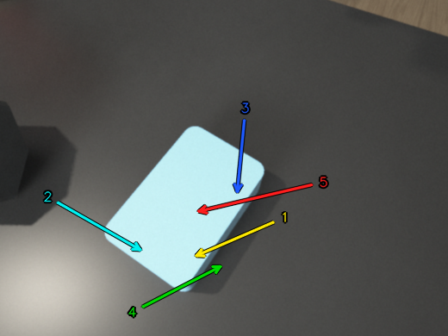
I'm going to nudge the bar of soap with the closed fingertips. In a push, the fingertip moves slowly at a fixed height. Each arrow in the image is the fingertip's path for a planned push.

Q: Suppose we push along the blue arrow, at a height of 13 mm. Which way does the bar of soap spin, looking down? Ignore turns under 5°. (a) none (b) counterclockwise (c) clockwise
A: c
